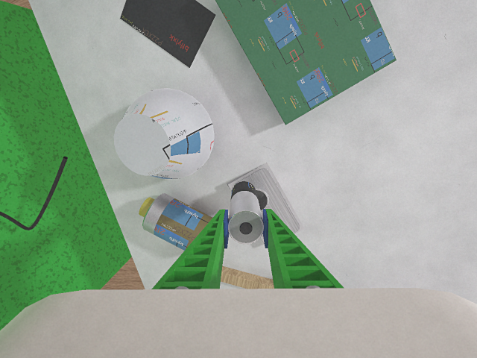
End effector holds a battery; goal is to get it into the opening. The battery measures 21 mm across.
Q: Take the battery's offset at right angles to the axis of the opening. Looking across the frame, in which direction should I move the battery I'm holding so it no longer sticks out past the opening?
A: To the right.

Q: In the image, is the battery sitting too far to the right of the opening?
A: No

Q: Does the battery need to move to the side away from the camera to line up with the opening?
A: Yes

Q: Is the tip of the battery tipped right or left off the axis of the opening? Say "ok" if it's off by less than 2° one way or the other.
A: ok
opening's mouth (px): (256, 200)
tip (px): (243, 193)
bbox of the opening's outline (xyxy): [245, 190, 267, 211]
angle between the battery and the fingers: 3°

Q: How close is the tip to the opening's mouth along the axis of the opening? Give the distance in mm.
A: Can't tell exactly from this far: probably 11 to 36 mm. A closer look would help.
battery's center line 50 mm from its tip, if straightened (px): (245, 214)
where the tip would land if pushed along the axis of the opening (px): (243, 184)
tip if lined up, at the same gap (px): (258, 211)
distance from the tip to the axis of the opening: 21.0 mm
